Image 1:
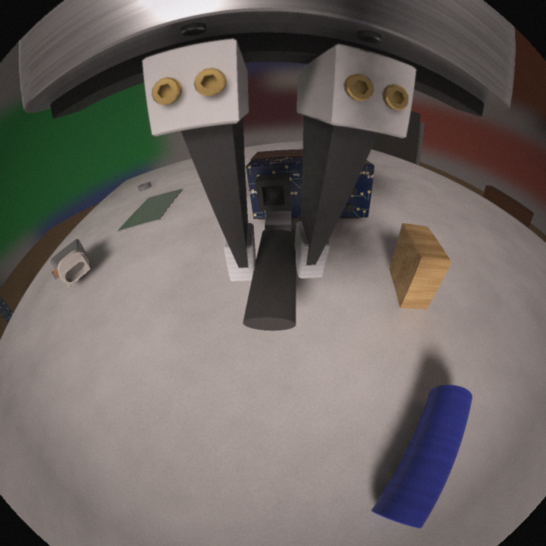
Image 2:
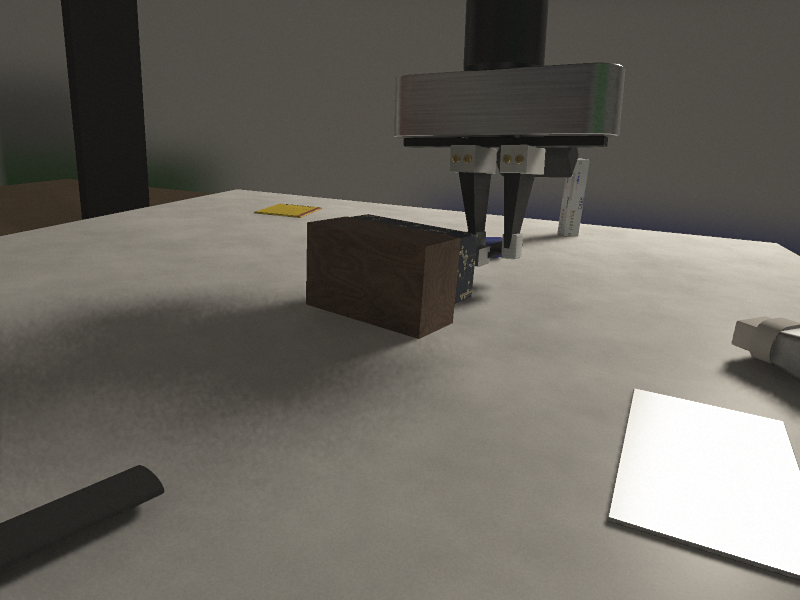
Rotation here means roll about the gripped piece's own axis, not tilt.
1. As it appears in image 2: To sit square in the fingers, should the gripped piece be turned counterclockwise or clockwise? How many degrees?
3 degrees counterclockwise
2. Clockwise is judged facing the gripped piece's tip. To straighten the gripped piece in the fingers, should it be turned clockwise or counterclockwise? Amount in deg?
3 degrees counterclockwise
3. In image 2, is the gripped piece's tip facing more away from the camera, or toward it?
Toward
